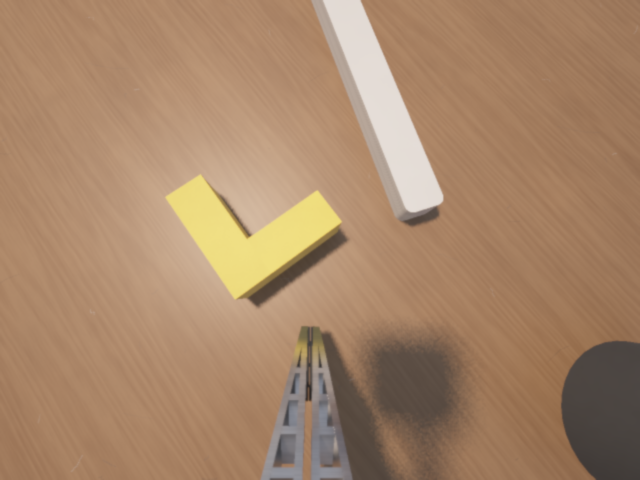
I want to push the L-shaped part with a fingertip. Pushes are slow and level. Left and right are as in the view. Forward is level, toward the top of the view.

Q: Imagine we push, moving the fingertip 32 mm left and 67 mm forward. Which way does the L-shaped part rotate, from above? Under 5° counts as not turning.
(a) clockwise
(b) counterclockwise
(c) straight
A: b

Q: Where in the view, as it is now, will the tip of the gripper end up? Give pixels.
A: (255, 213)

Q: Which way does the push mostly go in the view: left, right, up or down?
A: up

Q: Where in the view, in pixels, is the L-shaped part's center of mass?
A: (253, 237)

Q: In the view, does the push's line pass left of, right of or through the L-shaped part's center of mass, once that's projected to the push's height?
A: Right of it

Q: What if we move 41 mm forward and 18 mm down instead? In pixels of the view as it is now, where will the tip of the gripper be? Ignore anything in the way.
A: (310, 262)

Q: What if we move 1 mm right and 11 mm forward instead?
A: (313, 314)

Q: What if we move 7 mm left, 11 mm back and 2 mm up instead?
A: (296, 358)

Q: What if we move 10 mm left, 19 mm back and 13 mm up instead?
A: (288, 382)

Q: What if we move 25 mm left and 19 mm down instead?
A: (269, 331)
